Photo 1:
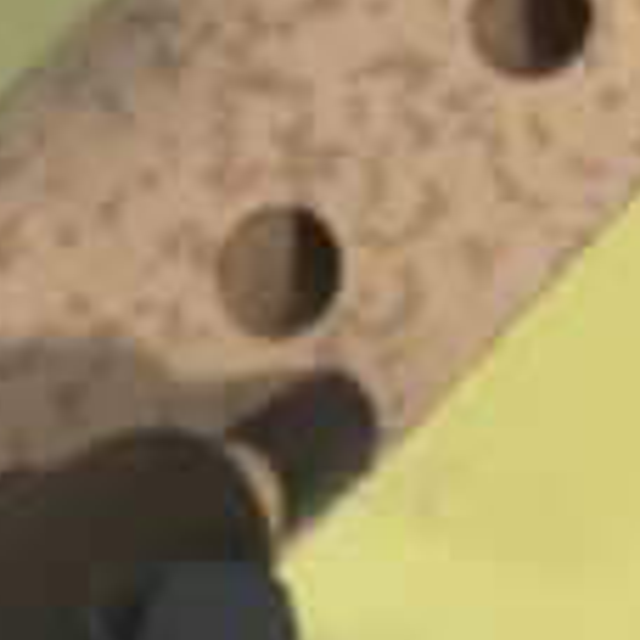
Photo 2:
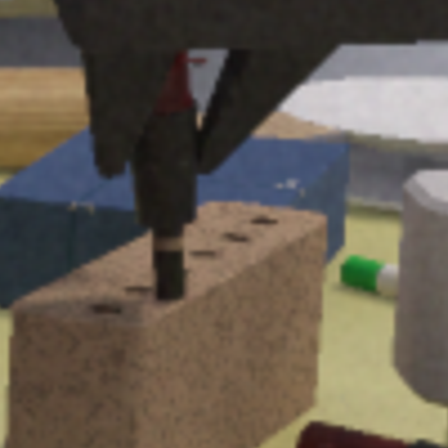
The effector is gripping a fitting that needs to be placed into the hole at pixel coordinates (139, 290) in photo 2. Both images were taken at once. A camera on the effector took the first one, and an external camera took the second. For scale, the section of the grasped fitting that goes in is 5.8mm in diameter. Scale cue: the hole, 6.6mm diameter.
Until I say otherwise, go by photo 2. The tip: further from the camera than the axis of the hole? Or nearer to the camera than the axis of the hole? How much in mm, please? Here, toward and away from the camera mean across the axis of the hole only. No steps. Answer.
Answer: Nearer, 5.4 mm
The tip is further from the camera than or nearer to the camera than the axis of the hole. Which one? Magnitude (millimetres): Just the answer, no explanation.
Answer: Nearer, 5.4 mm
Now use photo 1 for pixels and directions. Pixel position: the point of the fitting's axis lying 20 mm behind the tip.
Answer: [84, 613]
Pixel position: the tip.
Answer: [327, 429]
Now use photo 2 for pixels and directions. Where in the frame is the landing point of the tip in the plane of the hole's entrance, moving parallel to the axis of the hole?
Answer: [170, 298]
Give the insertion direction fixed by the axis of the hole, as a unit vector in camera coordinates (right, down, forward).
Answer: [-0.02, 0.97, 0.22]
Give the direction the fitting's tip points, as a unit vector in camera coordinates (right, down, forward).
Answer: [0.10, 0.95, 0.31]
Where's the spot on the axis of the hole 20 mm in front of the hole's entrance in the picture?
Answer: [145, 187]
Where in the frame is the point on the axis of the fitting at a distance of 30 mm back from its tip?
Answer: [162, 144]
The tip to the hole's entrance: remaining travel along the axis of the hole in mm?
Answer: 0.5 mm
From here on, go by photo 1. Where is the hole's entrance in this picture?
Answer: [278, 272]
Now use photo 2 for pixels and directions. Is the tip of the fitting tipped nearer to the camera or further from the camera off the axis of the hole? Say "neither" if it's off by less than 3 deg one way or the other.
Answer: Further
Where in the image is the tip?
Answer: [170, 296]
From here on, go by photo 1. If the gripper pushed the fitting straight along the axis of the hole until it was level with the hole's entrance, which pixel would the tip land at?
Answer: [331, 426]
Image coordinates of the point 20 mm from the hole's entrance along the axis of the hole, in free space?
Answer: [94, 386]
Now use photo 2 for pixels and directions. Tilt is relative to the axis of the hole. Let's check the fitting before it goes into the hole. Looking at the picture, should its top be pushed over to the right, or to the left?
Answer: Right
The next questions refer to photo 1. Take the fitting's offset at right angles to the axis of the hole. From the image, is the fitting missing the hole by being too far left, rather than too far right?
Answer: No
